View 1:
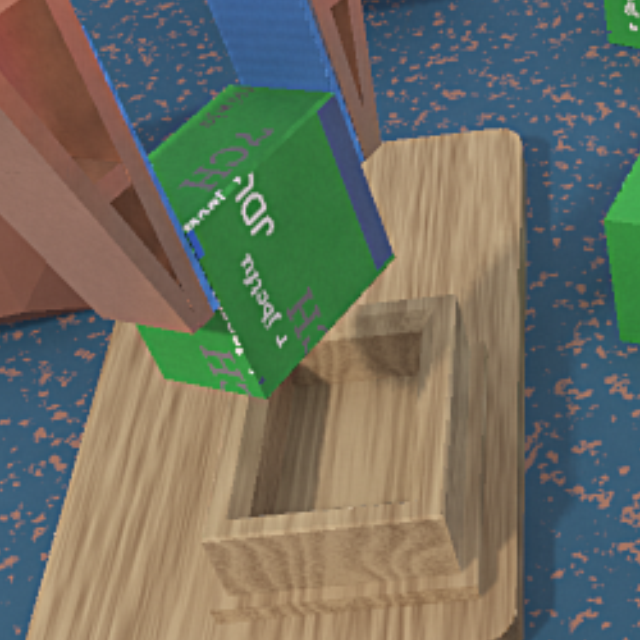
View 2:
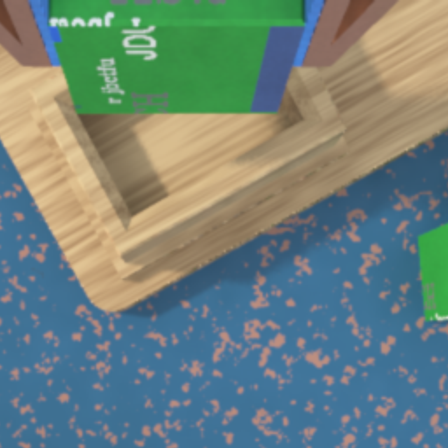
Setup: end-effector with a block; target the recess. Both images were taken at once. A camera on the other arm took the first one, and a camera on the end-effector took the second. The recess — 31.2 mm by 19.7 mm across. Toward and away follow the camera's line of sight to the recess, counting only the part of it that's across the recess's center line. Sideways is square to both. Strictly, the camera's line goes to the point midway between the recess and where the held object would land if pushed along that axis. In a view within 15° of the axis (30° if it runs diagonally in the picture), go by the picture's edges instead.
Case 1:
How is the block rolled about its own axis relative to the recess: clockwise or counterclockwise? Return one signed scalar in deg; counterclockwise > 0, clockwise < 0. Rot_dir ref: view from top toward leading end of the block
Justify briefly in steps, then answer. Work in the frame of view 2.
Across its leading end, its midline runs from (80, 58) to (273, 58)
Matched to the recess, that would run from (92, 104) to (261, 12)
So it's rolled about 29° clockwise
Final answer: -29

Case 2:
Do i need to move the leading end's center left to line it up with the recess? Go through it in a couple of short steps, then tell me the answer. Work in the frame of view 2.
Leading end at (176, 58), recess at (187, 108)
Gap along the axis ≈ 15.0 mm
Pushed straight in, it lands at (179, 95)
Its miss has a component of 8.0 px left
Scale that way ≈ 6.41 px/mm
Offset = 8.0 / 6.41 = 1.2 mm
Final answer: no

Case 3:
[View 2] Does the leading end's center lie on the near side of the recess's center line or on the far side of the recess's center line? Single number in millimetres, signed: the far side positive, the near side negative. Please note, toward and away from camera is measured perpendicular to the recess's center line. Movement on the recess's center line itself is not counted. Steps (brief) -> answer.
View 2: leading end at (176, 58), recess at (187, 108)
View 1: leading end at (283, 319), recess at (336, 408)
Let g be the gap along the axis, d the offset away from view 2's camera, and s the offset to the right in view 2
s ≈ -1.3 mm
In view 2 it looks 6.3 mm out along the axis: 0.29 g + 0.96 d + 0.02 s = 6.3
In view 1 it looks 11.7 mm out along the axis: 0.76 g + 0.45 d + 0.47 s = 11.7
Solving: g = 15.0 mm, d = 2.1 mm
Final answer: 2.1

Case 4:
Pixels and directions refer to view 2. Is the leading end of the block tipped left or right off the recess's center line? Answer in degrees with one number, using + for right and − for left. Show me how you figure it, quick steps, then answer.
Leading end at (176, 58)
10 mm back along its center line: (176, 16)
If it were straight, that would be at (174, 26)
The difference has a component of 2.4 px right
At about 8.24 px/mm, that's 2.4 / 8.24 = 0.3 mm
Its top leans asin(0.3 / 10) = 2° that way, so its leading end points left
Final answer: -2

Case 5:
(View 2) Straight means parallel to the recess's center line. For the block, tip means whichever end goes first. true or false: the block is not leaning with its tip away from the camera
true

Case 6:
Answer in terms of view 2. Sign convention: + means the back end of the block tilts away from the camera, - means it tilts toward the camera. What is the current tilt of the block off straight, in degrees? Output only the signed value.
+7
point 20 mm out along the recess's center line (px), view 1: (292, 283)
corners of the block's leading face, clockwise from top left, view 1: (298, 249), (391, 262), (266, 399), (171, 380)
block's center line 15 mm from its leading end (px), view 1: (235, 211)
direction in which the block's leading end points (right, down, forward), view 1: [0.21, 0.68, 0.71]
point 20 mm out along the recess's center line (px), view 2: (186, 60)
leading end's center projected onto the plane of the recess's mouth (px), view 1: (317, 411)
